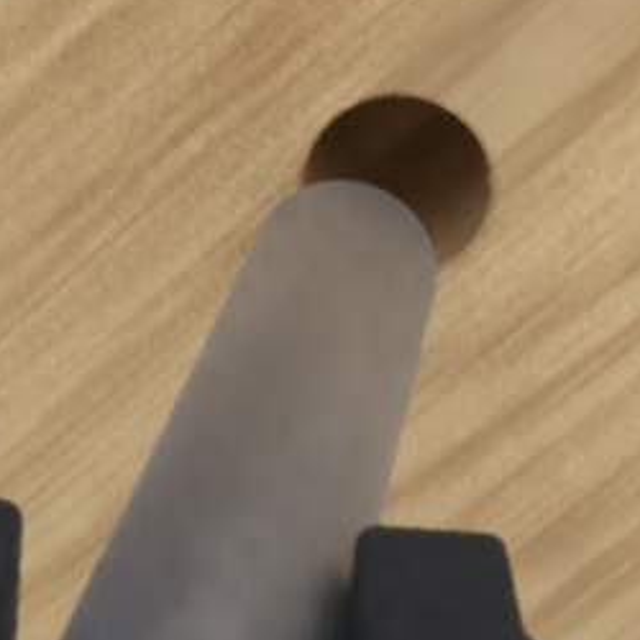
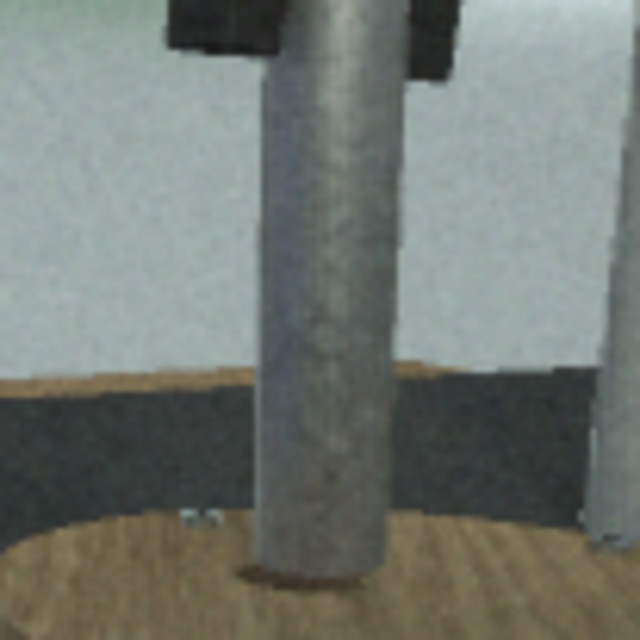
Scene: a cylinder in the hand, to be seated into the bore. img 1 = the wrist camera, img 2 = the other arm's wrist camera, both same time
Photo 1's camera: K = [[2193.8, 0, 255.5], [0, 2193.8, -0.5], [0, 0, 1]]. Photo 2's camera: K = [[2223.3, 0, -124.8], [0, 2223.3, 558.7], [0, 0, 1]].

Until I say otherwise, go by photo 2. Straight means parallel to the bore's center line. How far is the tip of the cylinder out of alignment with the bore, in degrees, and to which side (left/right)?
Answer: 3 degrees, right

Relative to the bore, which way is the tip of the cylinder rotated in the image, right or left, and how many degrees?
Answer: Right, 3 degrees

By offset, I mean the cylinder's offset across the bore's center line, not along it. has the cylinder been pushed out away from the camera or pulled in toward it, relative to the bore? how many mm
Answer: pulled in toward the camera, 5.9 mm

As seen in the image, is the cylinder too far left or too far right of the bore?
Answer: Too far right

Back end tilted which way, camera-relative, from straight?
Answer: Toward the camera.
